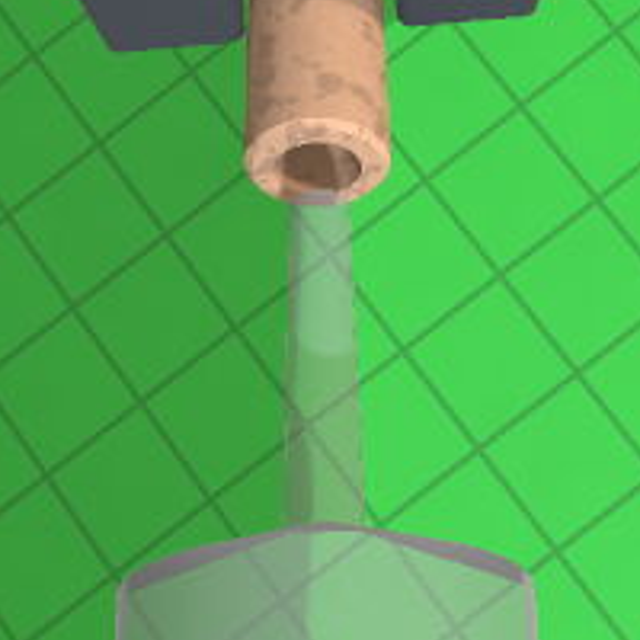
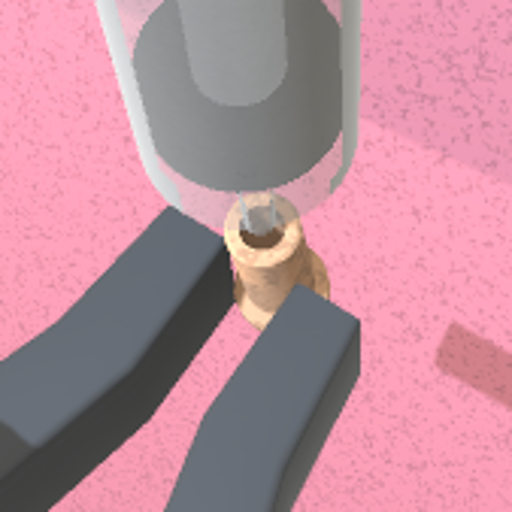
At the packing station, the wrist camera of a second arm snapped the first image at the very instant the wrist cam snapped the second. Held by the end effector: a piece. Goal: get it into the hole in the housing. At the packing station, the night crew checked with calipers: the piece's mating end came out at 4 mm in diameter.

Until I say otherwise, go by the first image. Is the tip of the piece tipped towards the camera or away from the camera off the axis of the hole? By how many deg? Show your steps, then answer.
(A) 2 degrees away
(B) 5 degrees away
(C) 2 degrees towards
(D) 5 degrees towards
If it were straight, the piece would be seen about 55° from end-on
It's seen about 60° from end-on
Its back end leans 60 - 55 = 5° away from the camera, so its tip points towards the camera
Answer: D
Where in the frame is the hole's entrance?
(317, 169)
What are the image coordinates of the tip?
(319, 203)
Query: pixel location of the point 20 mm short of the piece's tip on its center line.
(325, 571)
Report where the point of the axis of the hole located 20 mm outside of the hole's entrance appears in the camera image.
(322, 512)
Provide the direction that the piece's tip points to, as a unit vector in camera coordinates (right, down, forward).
[-0.03, -0.86, 0.51]
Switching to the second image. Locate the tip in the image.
(259, 220)
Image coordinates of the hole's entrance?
(262, 227)
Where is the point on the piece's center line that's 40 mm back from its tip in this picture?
(233, 19)
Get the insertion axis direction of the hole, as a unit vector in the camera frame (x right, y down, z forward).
[0.15, 0.39, 0.91]
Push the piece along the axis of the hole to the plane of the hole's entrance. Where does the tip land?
(262, 227)
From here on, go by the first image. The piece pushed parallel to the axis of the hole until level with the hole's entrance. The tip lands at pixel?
(318, 169)
